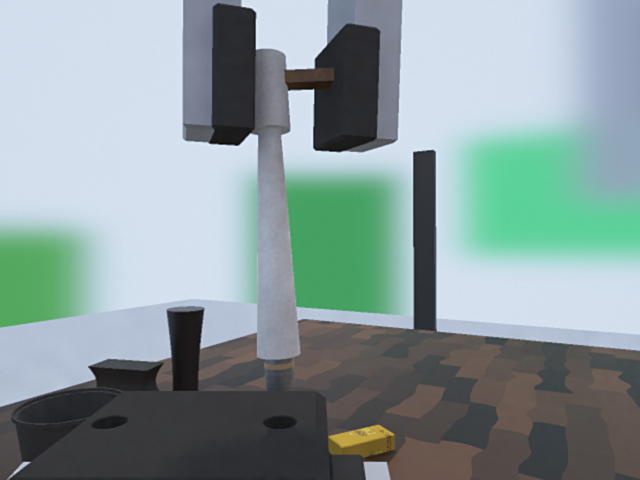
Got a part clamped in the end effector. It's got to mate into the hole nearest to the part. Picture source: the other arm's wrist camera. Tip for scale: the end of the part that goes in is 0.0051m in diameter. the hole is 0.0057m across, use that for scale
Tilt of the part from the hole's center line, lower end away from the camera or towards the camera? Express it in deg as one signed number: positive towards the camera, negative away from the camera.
1
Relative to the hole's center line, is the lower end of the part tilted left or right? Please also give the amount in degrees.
right, 2 degrees
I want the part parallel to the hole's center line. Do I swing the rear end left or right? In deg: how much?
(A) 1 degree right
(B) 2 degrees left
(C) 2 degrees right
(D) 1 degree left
C
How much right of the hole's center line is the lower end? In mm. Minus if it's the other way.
0
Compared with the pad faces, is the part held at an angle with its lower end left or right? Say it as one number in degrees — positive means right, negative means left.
2
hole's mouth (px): [280, 421]
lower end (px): [280, 387]
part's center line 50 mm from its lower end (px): [268, 98]
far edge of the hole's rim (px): [280, 415]
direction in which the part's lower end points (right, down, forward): [0.04, 1.00, -0.02]
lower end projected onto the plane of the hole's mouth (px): [280, 421]
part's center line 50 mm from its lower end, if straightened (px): [280, 97]
